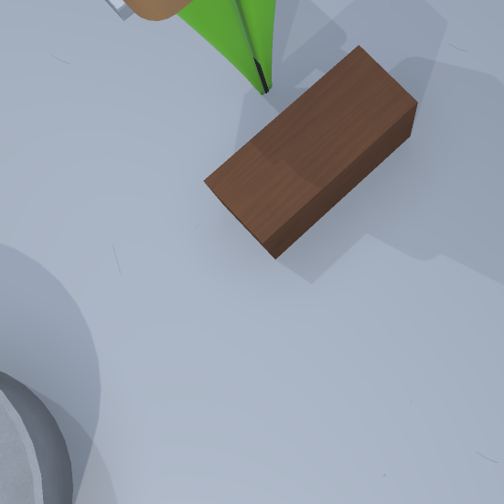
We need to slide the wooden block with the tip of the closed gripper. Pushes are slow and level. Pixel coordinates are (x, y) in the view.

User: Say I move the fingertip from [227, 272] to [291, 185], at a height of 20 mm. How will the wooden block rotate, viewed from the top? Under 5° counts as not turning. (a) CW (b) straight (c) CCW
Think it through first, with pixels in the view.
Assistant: In the view, it goes mostly up.
The center of mass is at [315, 156].
The push's line passes through the center of mass.
Pushing up, through the center of mass, slides it with almost no turn.
Answer: b
